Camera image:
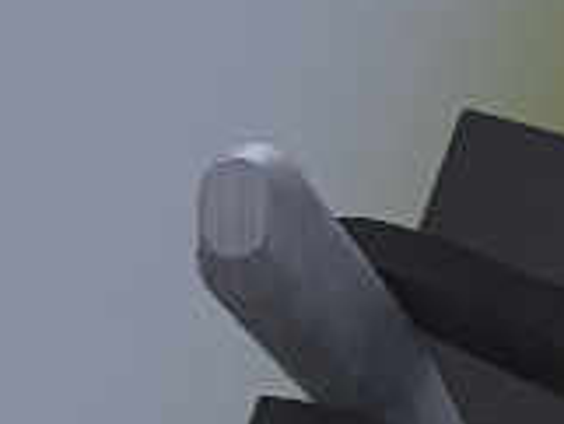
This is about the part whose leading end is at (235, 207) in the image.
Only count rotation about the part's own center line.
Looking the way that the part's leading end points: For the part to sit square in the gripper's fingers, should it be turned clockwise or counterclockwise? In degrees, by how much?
counterclockwise, 18 degrees
